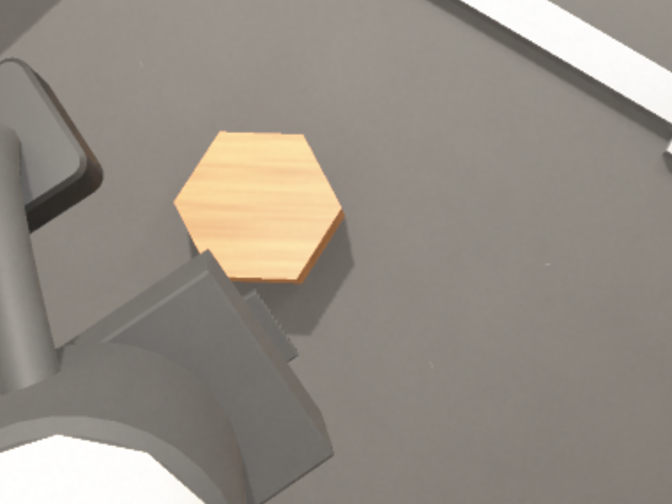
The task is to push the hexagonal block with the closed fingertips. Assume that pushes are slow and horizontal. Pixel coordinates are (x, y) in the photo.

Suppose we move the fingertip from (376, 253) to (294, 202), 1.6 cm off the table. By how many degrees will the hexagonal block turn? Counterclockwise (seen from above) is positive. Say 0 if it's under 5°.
11
